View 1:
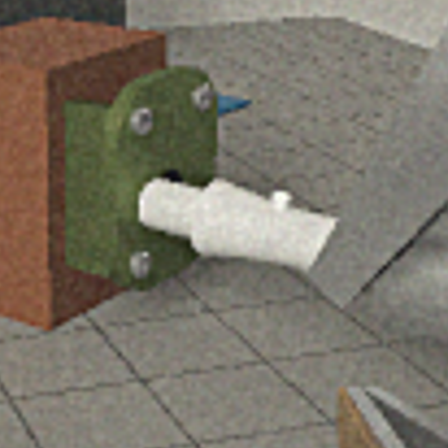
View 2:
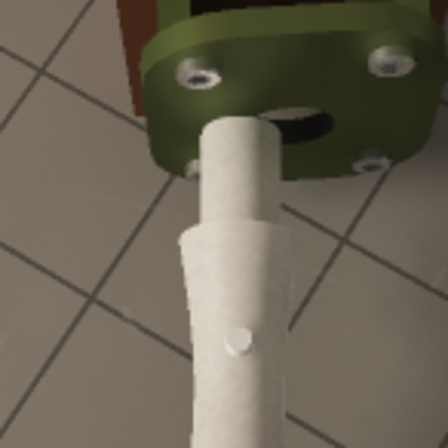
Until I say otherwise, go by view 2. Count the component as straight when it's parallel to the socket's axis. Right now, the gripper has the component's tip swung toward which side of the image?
Right

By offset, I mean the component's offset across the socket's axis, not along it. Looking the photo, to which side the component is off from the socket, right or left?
Left

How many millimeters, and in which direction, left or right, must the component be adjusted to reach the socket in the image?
4.9 mm, right

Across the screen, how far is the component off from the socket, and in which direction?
4.9 mm to the left
